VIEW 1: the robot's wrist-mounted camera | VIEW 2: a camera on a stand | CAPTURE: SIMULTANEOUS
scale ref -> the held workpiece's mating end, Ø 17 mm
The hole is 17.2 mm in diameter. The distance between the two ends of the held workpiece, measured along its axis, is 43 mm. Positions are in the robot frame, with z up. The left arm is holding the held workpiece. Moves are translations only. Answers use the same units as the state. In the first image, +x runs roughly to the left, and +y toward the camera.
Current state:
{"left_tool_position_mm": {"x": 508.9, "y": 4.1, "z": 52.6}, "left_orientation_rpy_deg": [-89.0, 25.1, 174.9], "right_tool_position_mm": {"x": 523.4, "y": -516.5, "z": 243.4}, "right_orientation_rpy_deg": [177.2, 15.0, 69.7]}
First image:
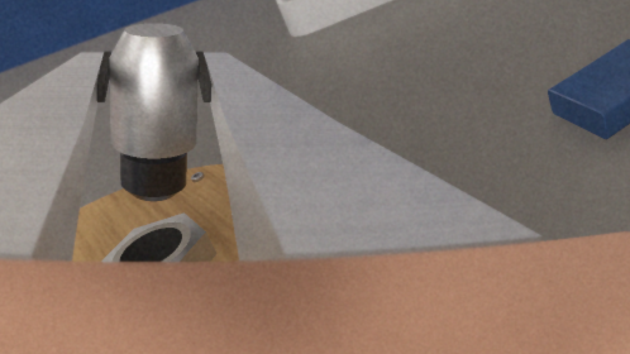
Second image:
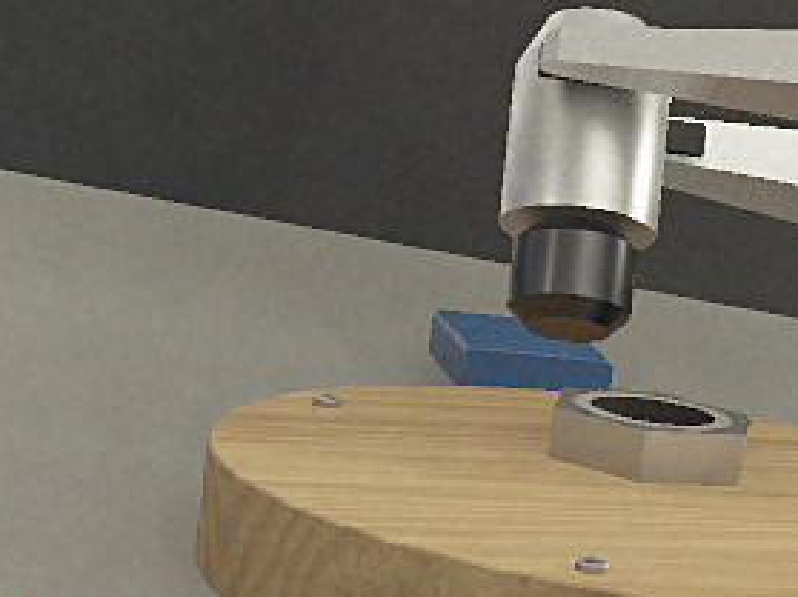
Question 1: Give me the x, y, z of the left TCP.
{"x": 508.9, "y": 4.1, "z": 52.6}
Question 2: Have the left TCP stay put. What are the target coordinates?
{"x": 508.9, "y": 4.1, "z": 52.6}
